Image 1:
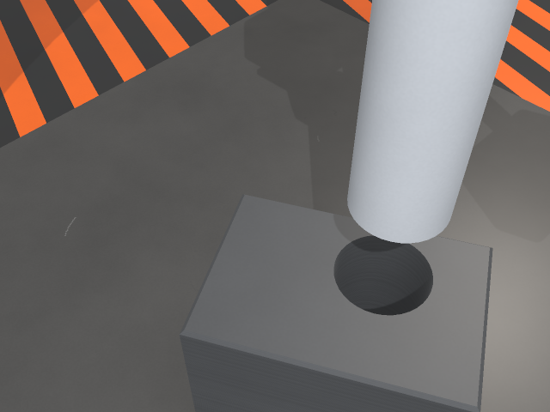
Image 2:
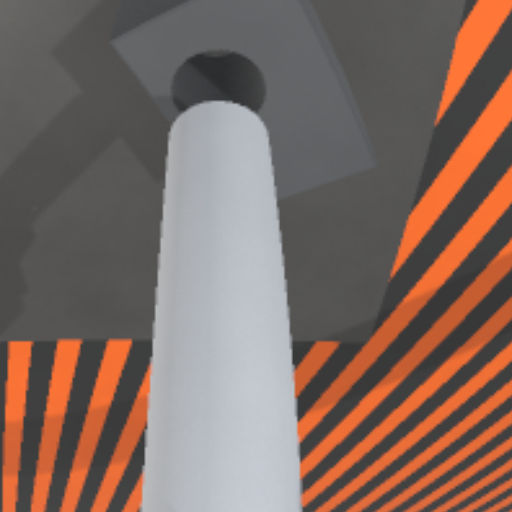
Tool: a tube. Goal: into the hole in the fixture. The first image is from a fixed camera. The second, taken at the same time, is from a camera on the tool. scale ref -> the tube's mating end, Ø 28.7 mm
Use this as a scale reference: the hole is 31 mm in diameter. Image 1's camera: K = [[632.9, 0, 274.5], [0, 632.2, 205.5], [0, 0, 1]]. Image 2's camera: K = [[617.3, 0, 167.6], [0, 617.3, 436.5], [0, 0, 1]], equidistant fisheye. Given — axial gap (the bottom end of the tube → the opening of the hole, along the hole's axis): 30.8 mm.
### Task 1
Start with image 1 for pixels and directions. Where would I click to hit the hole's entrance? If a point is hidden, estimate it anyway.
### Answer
(383,273)

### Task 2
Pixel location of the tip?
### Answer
(398,205)

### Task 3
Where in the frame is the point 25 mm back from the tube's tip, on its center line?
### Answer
(413,137)

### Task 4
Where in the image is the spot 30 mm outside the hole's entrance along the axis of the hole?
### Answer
(397,208)

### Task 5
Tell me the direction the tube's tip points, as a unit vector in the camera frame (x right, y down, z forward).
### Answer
[0.00, 0.68, 0.73]

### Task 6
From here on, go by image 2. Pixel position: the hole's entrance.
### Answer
(218,90)

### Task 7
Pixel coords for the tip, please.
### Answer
(218,140)

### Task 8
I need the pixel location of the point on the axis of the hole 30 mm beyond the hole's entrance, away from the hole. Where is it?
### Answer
(220,139)

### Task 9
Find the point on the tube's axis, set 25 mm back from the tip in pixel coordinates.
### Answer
(219,193)

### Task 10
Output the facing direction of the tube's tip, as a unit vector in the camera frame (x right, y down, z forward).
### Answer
[0.04, -0.88, 0.48]

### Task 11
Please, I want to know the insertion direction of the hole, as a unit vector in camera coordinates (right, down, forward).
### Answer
[0.04, -0.87, 0.48]

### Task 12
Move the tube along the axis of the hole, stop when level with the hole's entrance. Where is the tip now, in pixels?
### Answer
(216,90)

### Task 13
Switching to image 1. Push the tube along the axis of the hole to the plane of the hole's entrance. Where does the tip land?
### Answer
(384,272)

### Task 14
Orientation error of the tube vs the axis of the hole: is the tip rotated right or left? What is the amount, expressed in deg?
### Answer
Right, 0.1°

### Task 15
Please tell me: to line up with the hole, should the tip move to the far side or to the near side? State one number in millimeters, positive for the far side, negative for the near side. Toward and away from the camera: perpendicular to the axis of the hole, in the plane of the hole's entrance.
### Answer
-1

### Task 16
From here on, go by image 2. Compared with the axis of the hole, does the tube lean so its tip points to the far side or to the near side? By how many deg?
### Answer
Near side, 0.2°
